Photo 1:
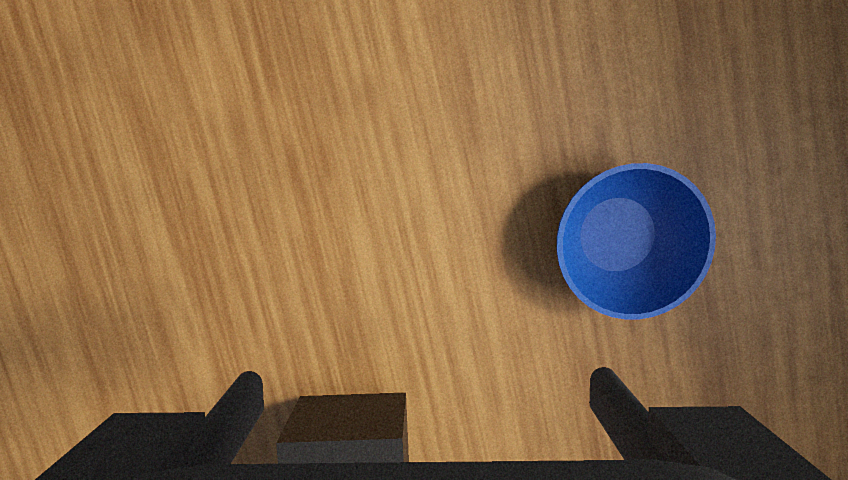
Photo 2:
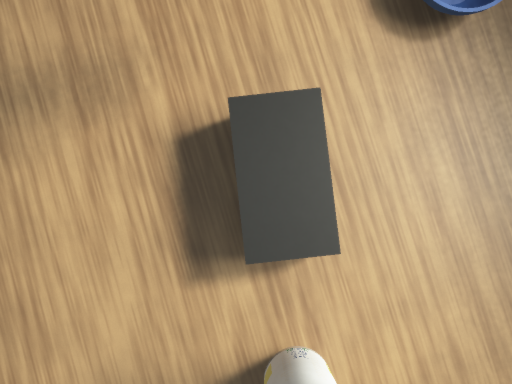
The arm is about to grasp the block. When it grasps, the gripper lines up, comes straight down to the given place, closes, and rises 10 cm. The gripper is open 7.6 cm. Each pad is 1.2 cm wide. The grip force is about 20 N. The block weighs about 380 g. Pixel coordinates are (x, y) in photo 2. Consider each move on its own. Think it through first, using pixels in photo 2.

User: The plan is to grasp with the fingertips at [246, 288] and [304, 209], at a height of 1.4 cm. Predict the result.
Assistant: Way in: a finger hits the block at [318, 208].
Answer: A finger hits the block on the way in.

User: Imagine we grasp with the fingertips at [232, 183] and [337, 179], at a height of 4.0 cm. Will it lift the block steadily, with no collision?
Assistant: Way in: clear.
The fingers overlap it by 1.6 cm from their tips.
Width at the pads: 6.5 cm
Once gripped, the pads press on it about 5° from head-on.
Weight: about 380 g
Center of mass: [281, 178], 0.3 cm horizontally from the middle of where it's gripped
The pads can hold that.
Answer: Yes

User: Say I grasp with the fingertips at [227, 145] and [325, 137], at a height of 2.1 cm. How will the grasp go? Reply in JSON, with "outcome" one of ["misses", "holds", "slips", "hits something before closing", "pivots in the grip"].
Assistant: Way in: clear.
The fingers overlap it by 3.6 cm from their tips.
Width at the pads: 6.4 cm
Once gripped, the pads press on it head-on.
Weight: about 380 g
Center of mass: [281, 178], 3.0 cm horizontally from the middle of where it's gripped
The pads can hold that.
Answer: {"outcome": "holds"}

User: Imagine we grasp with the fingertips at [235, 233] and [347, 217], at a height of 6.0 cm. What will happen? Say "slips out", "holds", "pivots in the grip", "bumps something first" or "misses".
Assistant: Way in: clear.
Between the pads: nothing. They close 0.3 cm short of it.
Answer: misses

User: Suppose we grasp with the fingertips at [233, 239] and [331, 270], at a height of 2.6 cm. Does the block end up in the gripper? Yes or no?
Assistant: Way in: clear.
The fingers overlap it by 3.0 cm from their tips.
They meet a corner or a slope.
That's too steep for friction to hold.
Answer: No
